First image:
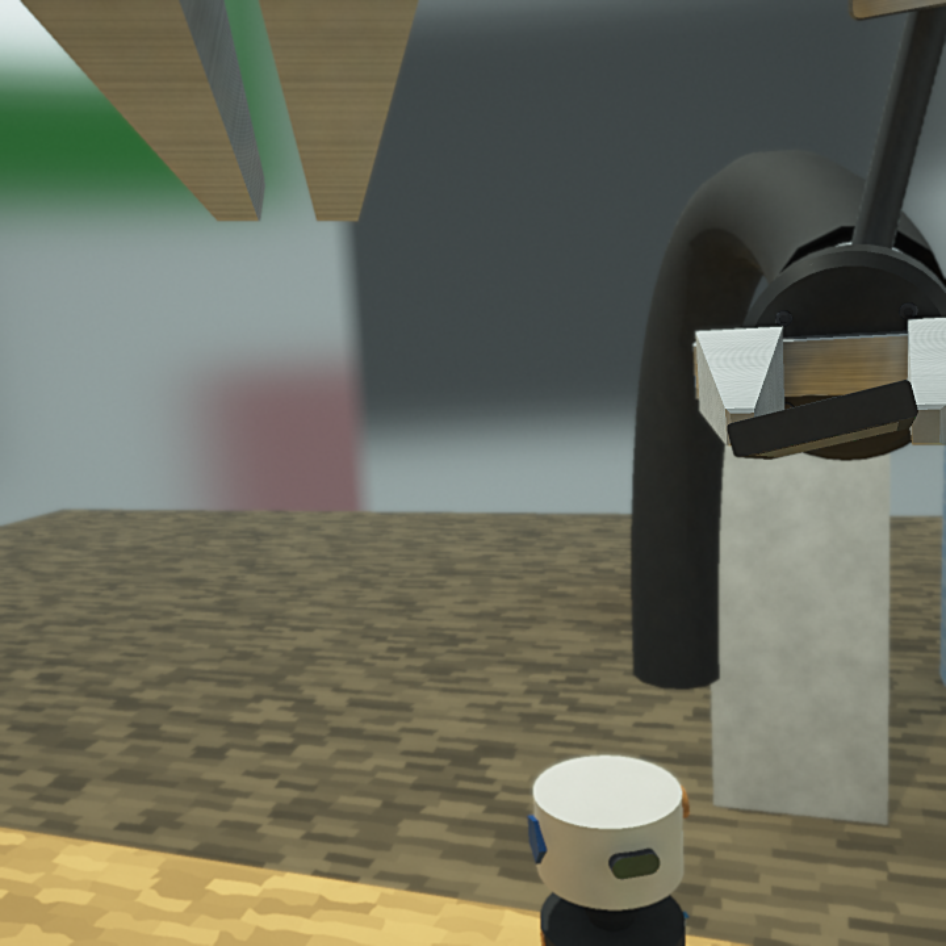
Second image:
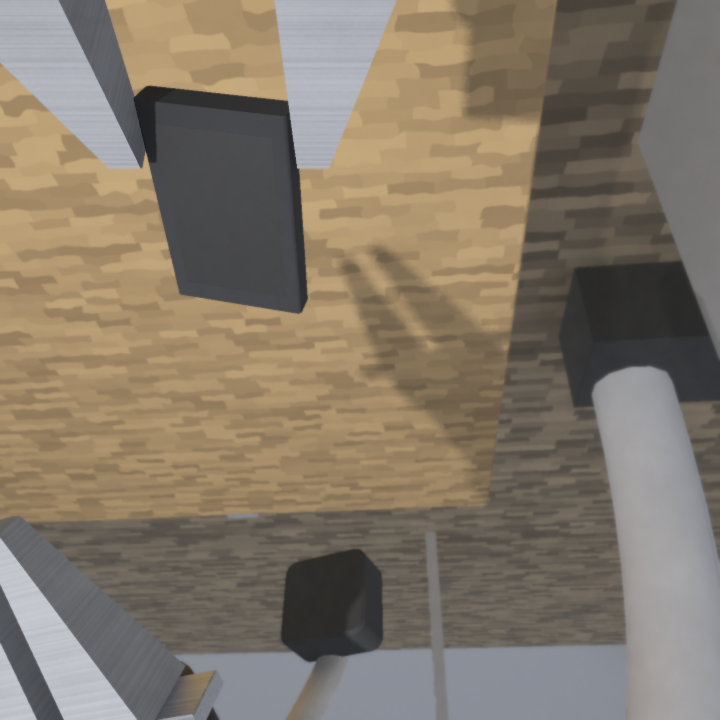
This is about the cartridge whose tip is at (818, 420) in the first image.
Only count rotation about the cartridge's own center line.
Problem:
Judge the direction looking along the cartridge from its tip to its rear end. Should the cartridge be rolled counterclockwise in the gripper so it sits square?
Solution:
No
